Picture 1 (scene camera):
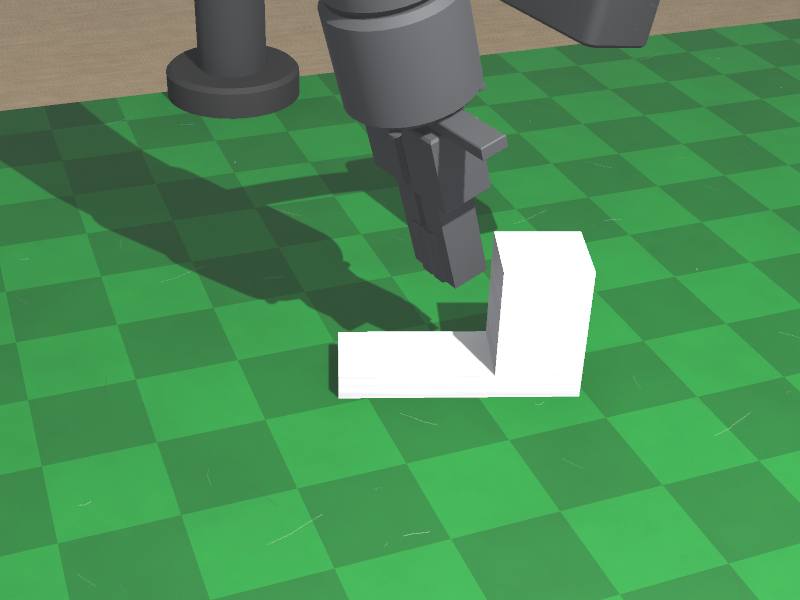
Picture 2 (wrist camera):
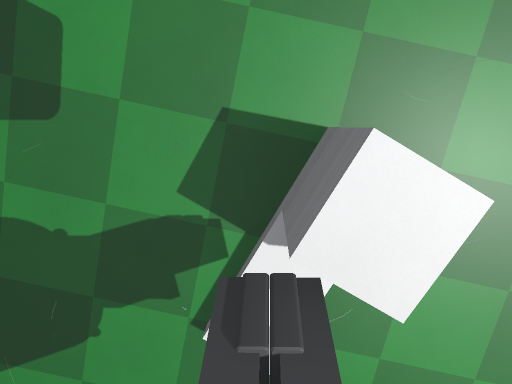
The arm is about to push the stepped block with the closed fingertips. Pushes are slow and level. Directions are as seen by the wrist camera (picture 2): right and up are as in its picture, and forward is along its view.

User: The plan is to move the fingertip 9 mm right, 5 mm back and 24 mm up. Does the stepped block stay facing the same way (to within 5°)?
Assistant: No.
